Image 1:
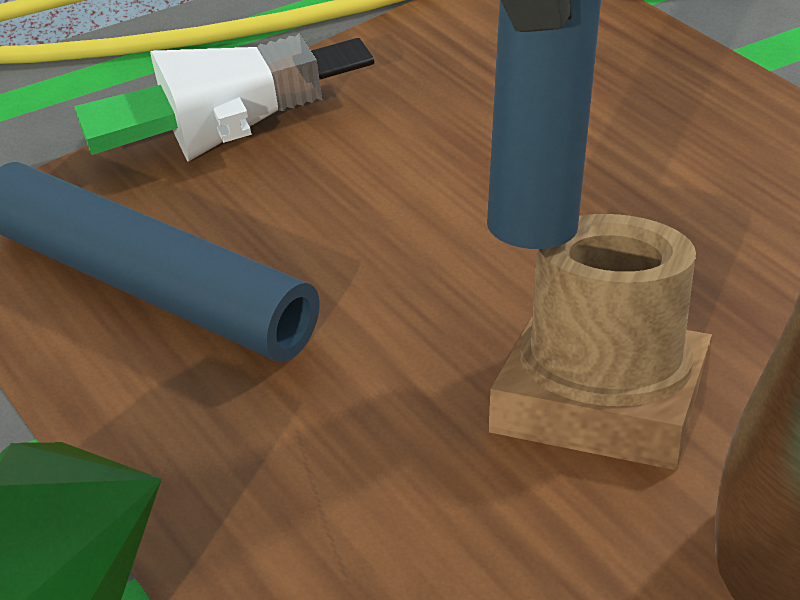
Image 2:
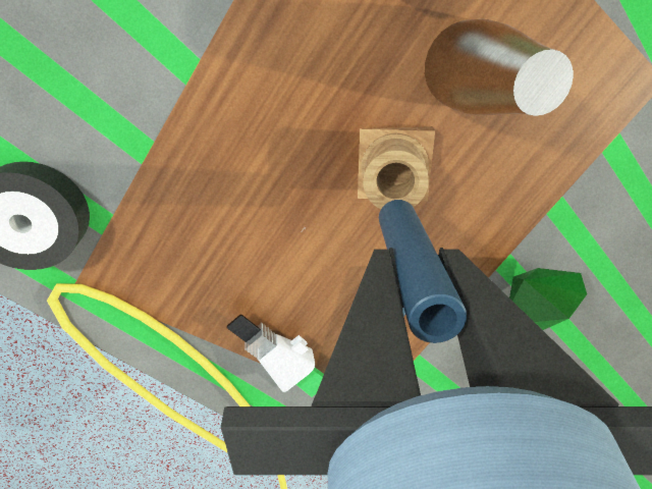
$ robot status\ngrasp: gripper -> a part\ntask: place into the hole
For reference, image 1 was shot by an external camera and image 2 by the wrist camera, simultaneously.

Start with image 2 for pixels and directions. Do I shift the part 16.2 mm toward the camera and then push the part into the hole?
Not yet. Swing the part's back end 7.0° left, pivoting on its tip. Then make that move, and guide it straight in.
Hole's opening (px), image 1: (616,246)
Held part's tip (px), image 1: (532,224)
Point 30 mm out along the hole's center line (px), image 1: (630,96)
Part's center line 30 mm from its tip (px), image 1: (543,82)
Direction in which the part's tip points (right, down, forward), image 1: [-0.01, 0.81, 0.58]
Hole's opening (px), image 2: (395,182)
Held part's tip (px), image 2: (397,217)
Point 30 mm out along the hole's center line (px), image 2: (396,206)
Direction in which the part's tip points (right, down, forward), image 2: [0.00, -0.41, 0.91]
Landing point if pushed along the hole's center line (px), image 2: (397,214)
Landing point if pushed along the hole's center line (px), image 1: (531,237)
